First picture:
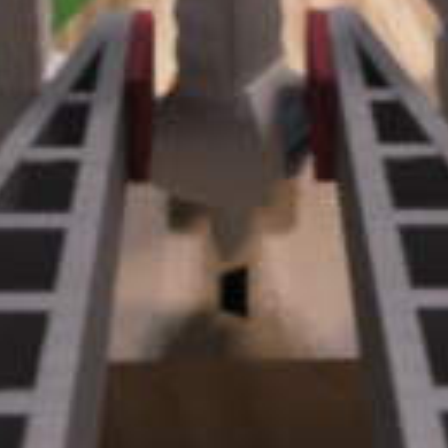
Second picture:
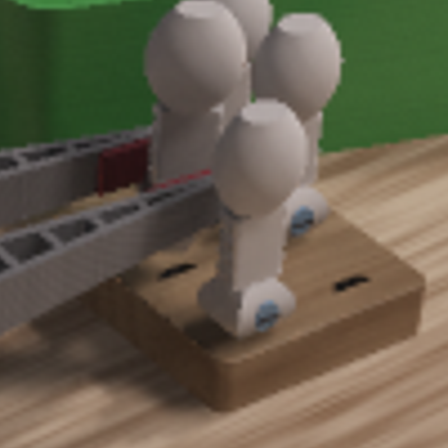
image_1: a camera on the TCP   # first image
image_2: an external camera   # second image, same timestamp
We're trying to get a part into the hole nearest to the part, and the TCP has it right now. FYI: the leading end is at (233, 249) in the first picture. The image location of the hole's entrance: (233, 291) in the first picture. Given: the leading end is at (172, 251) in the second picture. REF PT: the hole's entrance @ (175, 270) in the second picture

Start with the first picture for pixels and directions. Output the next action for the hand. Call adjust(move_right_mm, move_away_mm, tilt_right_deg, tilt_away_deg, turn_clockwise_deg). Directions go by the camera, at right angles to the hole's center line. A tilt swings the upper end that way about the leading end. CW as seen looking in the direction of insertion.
adjust(0.0, 1.3, 0, -3, -25)
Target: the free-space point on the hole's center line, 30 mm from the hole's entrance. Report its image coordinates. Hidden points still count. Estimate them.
(229, 41)
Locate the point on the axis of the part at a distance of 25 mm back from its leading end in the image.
(230, 33)
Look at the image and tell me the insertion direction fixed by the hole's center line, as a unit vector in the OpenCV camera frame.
[0.02, 0.95, 0.31]
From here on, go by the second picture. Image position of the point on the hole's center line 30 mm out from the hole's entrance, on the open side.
(183, 163)
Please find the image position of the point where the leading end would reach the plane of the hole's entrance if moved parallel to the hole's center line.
(170, 272)
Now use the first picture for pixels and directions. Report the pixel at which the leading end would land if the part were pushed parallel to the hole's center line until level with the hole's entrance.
(233, 297)
